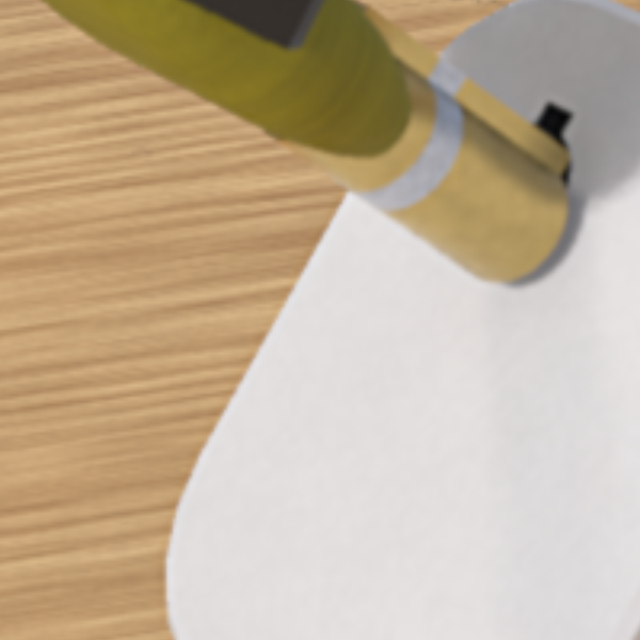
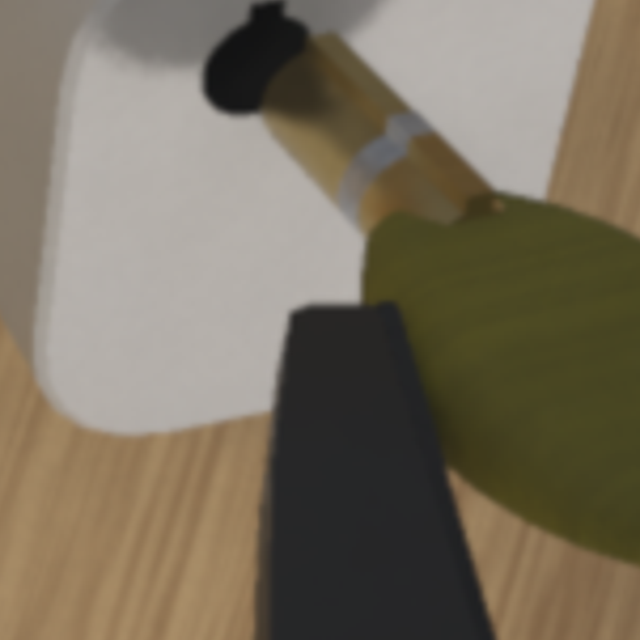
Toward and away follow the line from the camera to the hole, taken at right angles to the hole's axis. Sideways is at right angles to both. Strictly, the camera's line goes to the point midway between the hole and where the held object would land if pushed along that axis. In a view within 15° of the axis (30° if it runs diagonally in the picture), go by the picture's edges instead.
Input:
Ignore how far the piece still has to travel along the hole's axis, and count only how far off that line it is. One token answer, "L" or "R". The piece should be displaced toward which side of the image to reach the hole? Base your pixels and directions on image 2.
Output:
L
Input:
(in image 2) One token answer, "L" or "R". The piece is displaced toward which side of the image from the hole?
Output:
R
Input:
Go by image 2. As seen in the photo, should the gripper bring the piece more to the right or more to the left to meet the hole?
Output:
It should bring it more to the left.
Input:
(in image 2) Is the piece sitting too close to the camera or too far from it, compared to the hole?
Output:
Too far
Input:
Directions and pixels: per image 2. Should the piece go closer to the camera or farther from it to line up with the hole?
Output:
Closer
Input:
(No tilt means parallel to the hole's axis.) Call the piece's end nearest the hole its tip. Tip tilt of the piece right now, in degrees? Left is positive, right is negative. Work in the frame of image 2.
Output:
+3.7°
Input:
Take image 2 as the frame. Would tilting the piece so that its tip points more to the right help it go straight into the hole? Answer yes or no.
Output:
yes
